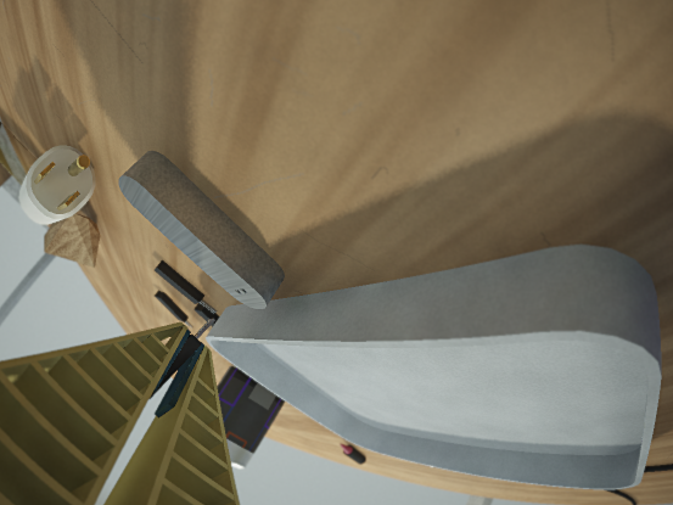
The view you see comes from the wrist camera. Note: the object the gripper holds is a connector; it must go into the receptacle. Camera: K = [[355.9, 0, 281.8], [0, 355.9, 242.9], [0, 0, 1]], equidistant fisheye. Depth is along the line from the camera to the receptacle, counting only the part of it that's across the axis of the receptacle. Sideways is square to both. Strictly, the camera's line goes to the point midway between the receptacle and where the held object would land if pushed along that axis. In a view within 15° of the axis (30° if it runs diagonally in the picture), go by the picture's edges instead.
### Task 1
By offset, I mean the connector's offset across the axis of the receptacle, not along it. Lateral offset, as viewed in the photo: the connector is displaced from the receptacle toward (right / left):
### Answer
Left

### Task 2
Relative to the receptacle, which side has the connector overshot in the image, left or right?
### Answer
Left

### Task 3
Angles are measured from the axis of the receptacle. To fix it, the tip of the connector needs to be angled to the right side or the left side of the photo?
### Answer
It needs to be angled to the left side.

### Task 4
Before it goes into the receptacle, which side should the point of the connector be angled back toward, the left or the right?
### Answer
It should be angled back toward the left.

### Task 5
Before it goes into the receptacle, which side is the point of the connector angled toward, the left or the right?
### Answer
It's angled toward the right.

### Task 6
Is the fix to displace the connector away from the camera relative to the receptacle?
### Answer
No

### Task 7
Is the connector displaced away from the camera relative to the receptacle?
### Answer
Yes

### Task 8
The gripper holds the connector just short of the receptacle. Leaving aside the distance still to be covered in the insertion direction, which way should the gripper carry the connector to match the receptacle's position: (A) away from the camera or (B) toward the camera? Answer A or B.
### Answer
B
